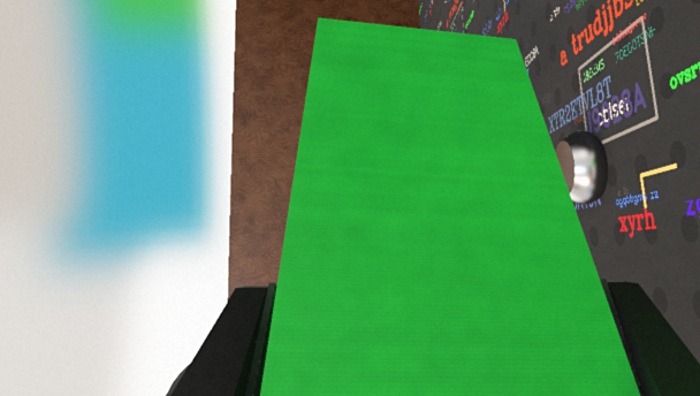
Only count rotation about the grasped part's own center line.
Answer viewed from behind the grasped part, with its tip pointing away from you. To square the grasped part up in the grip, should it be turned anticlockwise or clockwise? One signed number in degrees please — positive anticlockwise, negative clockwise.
8
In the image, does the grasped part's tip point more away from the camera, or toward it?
away
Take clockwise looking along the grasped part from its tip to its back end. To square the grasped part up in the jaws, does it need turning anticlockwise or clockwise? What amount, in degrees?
clockwise, 8°
